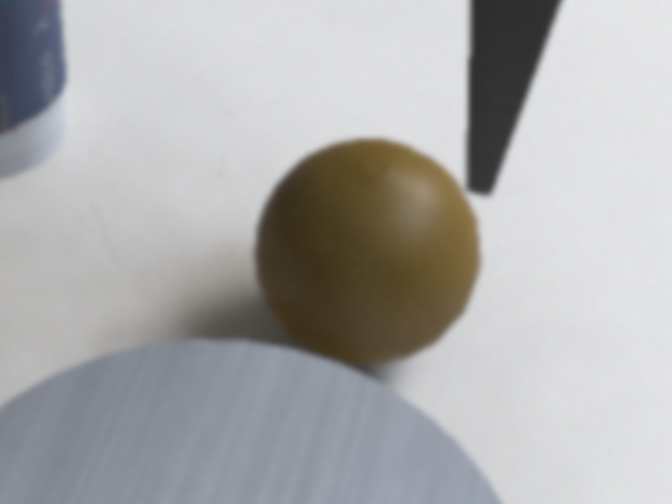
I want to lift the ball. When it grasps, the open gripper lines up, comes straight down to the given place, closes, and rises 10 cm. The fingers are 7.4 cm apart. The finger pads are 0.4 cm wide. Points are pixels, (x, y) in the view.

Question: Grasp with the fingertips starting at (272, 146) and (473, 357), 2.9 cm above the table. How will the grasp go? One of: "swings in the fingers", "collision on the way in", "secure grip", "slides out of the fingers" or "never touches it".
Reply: secure grip
